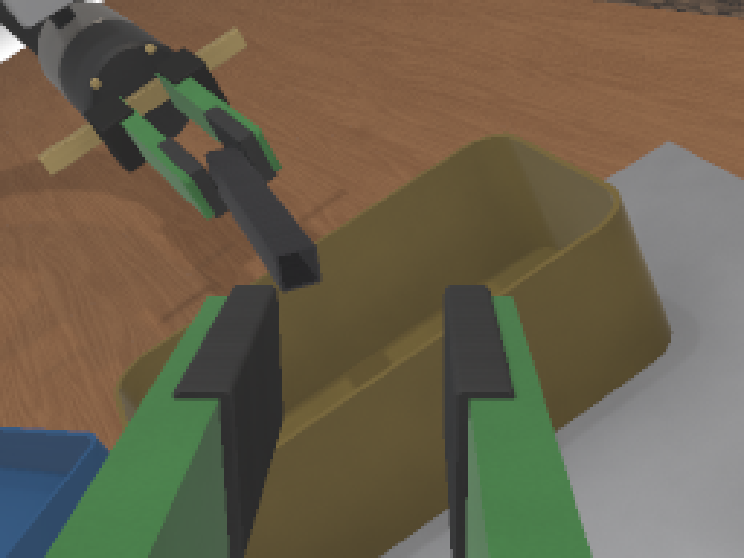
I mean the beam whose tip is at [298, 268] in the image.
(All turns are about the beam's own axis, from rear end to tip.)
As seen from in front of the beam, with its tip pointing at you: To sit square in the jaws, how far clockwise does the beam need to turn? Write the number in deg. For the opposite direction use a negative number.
-20

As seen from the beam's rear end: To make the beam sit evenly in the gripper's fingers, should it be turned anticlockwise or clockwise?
clockwise
